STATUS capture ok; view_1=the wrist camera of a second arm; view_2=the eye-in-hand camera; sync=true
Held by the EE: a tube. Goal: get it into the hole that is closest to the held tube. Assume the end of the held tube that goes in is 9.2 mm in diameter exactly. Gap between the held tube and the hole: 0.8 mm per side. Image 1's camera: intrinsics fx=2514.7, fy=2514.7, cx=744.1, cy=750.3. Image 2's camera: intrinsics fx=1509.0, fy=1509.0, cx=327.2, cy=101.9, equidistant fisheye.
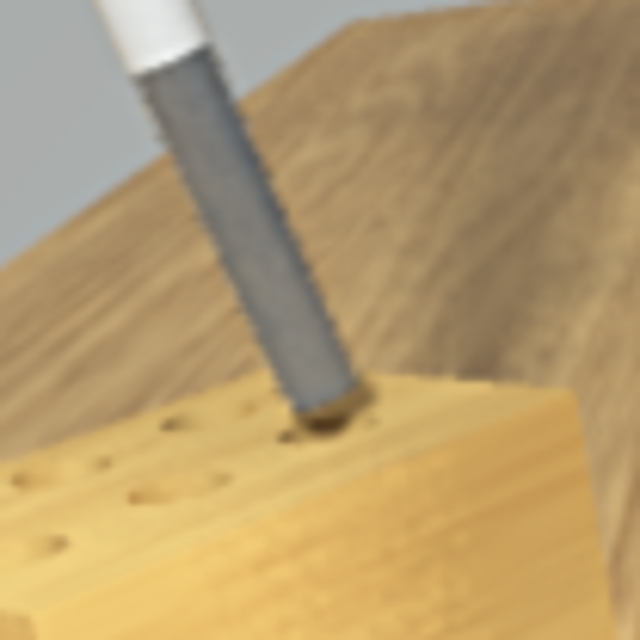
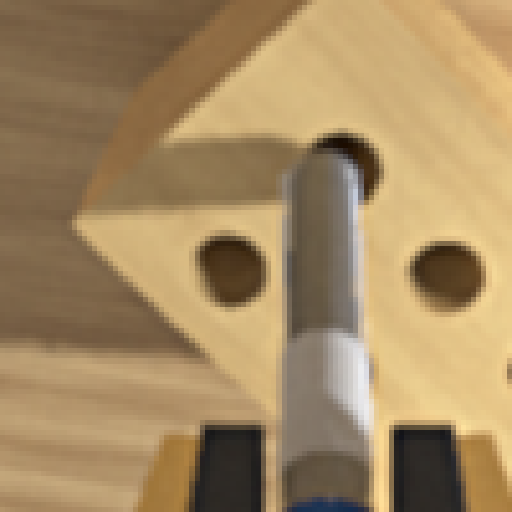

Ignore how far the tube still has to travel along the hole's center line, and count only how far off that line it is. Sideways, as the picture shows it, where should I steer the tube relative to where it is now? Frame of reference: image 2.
Further right
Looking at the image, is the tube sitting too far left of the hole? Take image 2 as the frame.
Yes
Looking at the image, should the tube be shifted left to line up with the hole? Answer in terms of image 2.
No
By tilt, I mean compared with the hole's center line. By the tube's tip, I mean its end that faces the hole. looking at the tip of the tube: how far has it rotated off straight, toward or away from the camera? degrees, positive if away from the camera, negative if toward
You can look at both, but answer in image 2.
-12°
